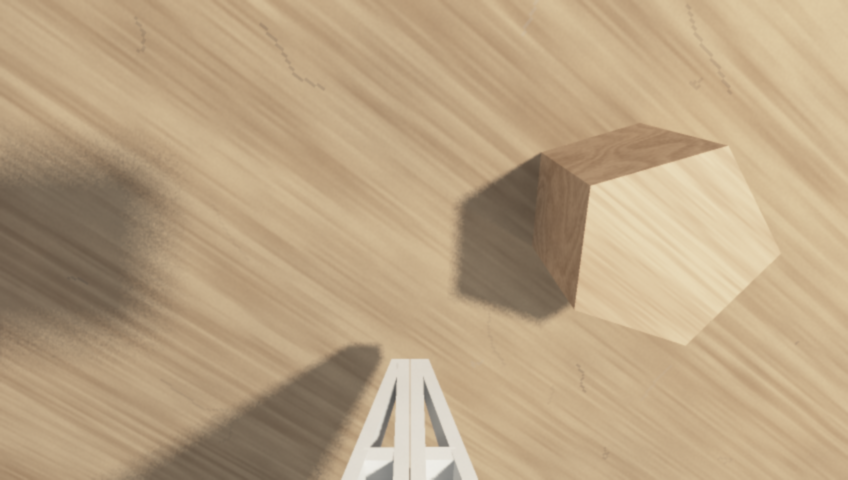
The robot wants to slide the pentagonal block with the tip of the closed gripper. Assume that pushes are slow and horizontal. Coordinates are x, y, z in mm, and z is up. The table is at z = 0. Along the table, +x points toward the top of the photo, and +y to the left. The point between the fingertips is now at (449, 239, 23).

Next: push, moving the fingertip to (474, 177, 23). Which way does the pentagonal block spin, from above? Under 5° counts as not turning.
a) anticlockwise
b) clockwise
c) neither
a

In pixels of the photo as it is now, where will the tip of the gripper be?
(670, 270)

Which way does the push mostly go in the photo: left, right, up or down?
right

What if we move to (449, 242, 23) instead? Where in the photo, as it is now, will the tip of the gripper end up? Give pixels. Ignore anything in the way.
(398, 366)

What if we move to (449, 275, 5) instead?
(281, 334)

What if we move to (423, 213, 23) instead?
(507, 451)
